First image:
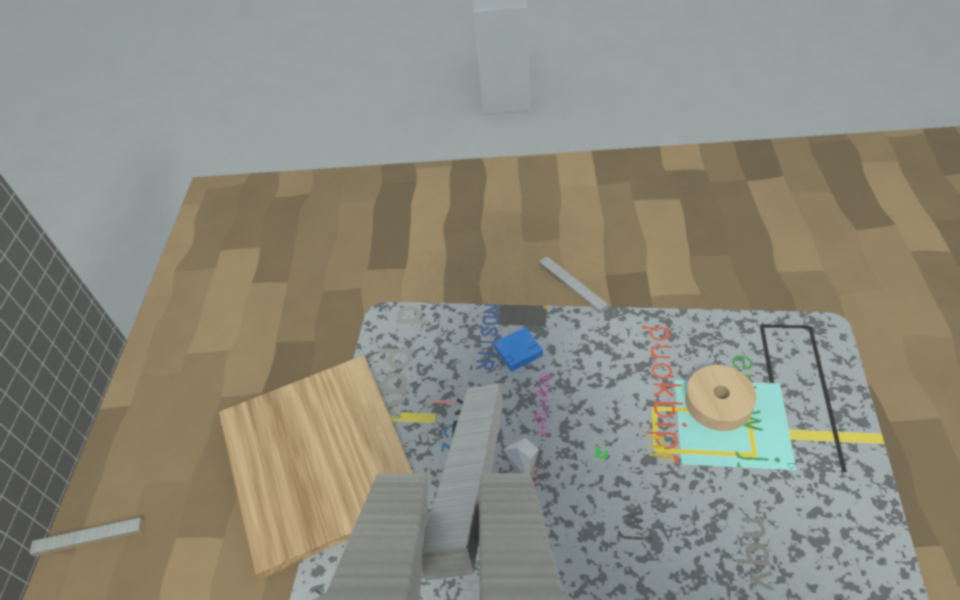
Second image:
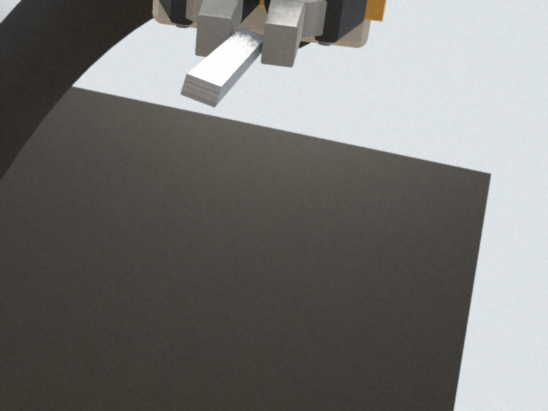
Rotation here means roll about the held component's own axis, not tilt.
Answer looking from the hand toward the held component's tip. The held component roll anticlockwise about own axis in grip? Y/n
yes

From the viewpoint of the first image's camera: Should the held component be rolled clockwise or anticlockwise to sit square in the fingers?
clockwise

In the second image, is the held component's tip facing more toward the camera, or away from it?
toward
